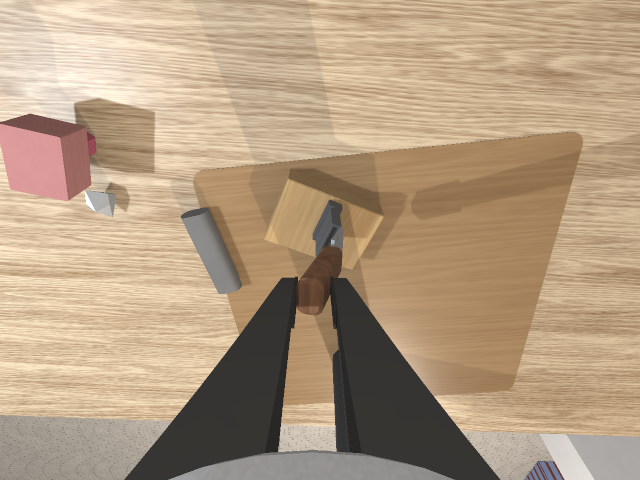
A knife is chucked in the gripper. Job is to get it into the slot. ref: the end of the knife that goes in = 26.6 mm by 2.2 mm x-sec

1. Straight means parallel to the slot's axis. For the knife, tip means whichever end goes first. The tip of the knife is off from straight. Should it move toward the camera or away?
toward

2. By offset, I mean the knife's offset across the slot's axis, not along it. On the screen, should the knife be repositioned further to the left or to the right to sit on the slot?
It should be repositioned further to the left.

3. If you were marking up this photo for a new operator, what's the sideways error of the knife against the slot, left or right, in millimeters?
Right, 10.8 mm

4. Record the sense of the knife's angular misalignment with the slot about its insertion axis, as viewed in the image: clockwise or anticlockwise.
anticlockwise

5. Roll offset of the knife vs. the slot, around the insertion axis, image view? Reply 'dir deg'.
ccw 22

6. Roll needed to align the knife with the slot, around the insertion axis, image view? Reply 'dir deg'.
cw 22

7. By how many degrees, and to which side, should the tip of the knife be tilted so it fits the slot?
11° to the left

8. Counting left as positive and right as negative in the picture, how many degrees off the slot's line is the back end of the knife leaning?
11°
